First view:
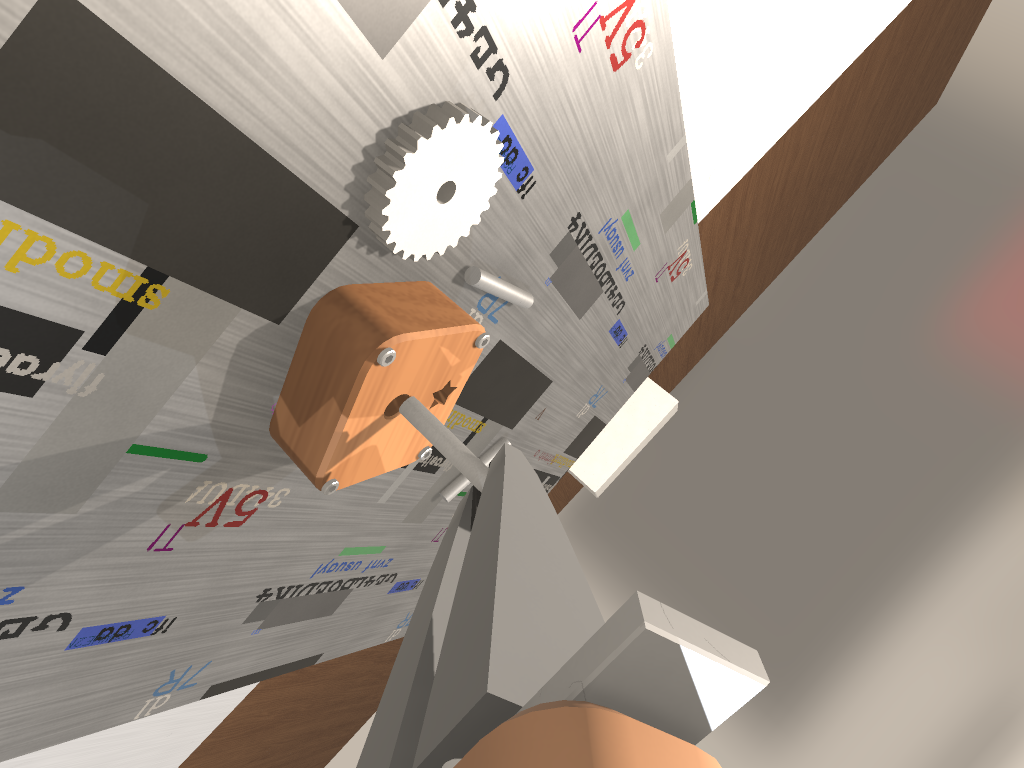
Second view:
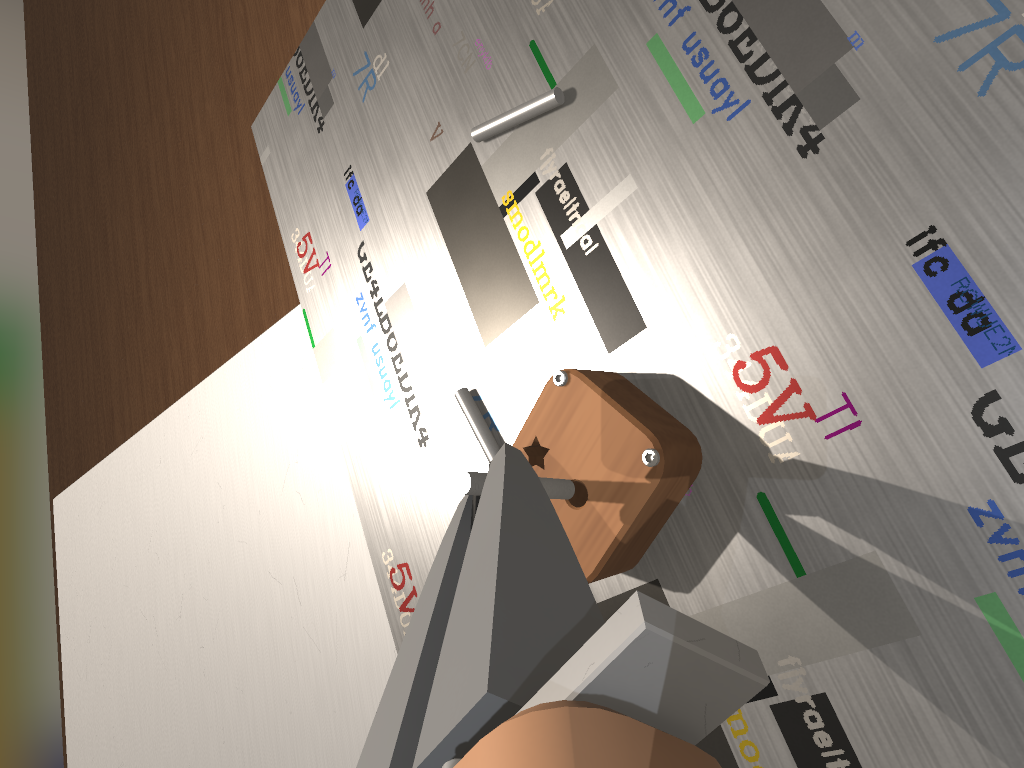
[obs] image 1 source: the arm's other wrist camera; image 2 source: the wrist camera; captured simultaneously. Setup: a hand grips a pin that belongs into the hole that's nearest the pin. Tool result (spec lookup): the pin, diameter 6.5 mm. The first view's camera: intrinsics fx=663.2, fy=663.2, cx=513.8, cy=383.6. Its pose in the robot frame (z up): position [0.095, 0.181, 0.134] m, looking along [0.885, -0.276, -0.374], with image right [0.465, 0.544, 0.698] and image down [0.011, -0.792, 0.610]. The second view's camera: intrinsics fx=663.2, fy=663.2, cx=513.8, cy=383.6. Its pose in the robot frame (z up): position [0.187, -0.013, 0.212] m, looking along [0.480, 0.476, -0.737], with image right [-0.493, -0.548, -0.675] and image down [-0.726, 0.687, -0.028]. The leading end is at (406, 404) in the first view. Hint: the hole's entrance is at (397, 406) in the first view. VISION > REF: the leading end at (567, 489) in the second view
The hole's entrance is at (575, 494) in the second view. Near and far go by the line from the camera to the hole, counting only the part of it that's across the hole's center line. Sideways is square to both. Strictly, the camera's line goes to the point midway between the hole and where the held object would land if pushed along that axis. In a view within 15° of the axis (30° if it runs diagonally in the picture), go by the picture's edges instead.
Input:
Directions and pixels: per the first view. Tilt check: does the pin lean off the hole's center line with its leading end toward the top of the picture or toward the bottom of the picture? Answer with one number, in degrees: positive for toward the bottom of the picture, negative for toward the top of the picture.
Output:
0
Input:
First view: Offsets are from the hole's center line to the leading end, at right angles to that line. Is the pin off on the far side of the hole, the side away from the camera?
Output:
Yes
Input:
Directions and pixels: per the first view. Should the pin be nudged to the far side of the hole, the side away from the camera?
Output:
No
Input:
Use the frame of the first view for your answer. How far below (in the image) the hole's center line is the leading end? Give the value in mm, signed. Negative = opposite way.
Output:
-2.6
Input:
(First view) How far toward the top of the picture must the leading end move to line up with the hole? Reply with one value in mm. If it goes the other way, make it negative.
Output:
-2.6
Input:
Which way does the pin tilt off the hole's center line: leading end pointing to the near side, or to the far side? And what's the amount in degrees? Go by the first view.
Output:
7° to the near side
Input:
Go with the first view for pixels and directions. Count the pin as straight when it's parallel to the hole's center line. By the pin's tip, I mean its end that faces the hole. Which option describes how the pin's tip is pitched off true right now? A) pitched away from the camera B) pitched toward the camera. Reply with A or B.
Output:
B
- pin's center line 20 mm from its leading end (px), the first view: (452, 449)
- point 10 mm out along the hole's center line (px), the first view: (418, 428)
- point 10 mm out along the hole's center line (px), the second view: (556, 497)
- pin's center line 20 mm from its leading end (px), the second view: (525, 486)
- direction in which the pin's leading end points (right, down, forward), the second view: [0.70, 0.15, 0.70]
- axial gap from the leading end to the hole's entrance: 0.6 mm
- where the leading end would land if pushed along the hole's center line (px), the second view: (568, 489)
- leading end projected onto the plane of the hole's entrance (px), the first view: (405, 403)
